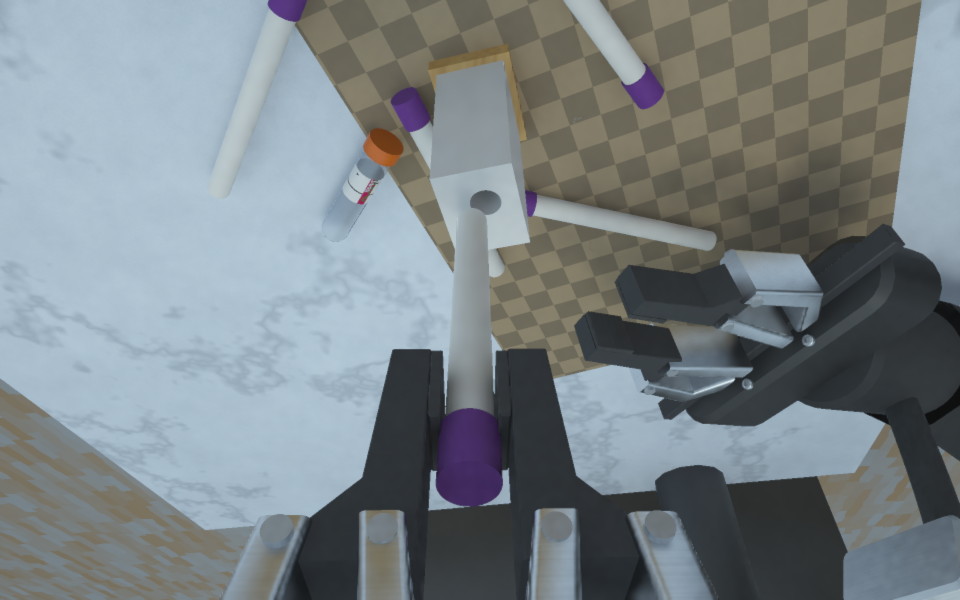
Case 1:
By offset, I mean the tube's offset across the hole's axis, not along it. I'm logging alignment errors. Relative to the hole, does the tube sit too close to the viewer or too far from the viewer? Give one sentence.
It sits too far from the viewer.

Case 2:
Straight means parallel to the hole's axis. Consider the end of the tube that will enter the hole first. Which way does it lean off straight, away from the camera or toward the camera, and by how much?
Away from the camera, 16°

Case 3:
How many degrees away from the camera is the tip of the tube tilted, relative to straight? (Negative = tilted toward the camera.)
16°

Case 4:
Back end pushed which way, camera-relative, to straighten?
Away from the camera.

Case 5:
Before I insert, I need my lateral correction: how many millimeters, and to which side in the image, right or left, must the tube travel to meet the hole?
4 mm, right
